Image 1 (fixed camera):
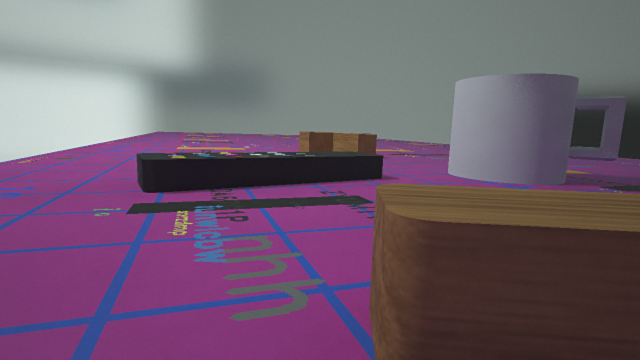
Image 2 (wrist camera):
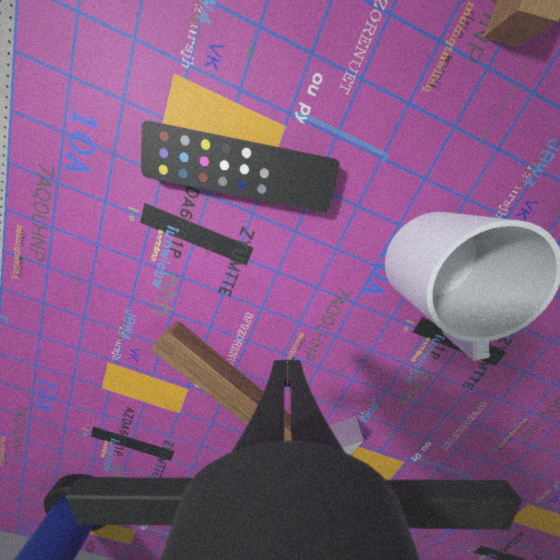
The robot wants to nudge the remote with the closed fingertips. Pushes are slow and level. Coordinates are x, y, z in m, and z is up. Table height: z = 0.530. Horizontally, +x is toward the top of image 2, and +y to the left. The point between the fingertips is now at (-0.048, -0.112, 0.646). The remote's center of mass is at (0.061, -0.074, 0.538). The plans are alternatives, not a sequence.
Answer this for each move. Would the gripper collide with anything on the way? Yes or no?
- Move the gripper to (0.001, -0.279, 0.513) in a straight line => Yes
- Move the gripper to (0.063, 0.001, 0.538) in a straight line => Yes
